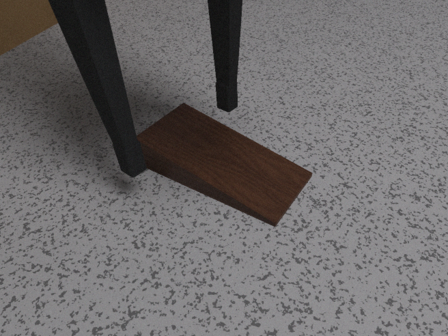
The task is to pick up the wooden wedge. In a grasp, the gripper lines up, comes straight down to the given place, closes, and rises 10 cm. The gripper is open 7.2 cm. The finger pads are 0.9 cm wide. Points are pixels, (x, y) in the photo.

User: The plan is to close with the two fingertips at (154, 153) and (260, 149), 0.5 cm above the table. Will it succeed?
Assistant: No.
